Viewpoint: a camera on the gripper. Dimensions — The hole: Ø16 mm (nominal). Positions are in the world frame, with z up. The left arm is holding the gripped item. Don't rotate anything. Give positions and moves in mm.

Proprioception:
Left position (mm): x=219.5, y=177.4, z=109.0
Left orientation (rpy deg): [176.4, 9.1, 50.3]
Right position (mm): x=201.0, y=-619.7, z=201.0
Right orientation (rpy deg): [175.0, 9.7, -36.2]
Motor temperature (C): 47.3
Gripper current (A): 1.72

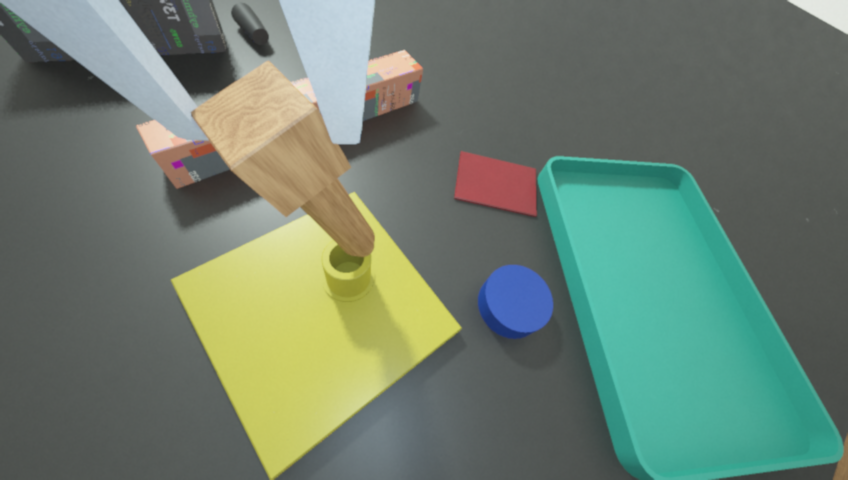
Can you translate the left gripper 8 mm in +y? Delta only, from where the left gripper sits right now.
x=0.0, y=8.0, z=0.0
